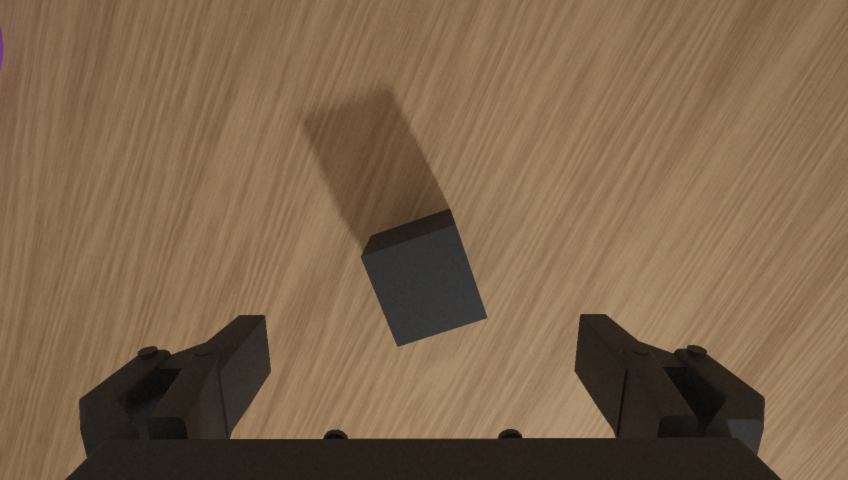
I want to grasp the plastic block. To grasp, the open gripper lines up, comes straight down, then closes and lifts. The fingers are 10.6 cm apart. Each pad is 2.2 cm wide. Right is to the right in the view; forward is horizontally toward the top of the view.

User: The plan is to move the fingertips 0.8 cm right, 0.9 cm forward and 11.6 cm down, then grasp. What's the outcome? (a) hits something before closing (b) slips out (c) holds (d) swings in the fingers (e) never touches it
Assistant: c

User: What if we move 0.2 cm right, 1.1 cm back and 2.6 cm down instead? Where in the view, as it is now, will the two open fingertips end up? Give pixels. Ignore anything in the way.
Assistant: (299, 336) and (557, 335)

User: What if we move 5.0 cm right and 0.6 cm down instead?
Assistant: (415, 335) and (710, 334)
